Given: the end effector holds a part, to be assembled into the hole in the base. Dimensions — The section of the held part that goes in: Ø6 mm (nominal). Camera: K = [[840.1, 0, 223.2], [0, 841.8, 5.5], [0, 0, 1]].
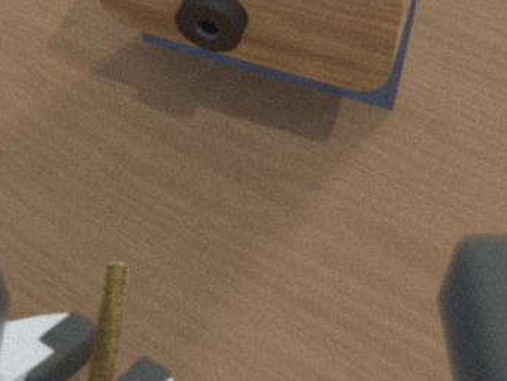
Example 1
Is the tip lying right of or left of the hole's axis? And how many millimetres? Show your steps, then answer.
Tip at (118, 267), hole at (207, 29)
Gap along the axis ≈ 75.4 mm
Pushed straight in, it lands at (224, 40)
Its miss has a component of 20.2 px right
Scale that way ≈ 3.32 px/mm
Offset = 20.2 / 3.32 = 6.1 mm
=> 6.1 mm right
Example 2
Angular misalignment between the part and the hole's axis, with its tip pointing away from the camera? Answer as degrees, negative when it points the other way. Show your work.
If it were straight, the part would be seen about 72° from end-on
It's seen about 63° from end-on
Its tail end leans 72 - 63 = 9° toward the camera, so its tip points away from the camera
=> 9
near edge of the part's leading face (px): (120, 262)
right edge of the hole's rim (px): (217, 34)
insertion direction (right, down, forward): [0.35, -0.72, 0.60]
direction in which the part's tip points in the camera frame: [0.06, -0.71, 0.70]
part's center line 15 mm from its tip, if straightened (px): (91, 324)
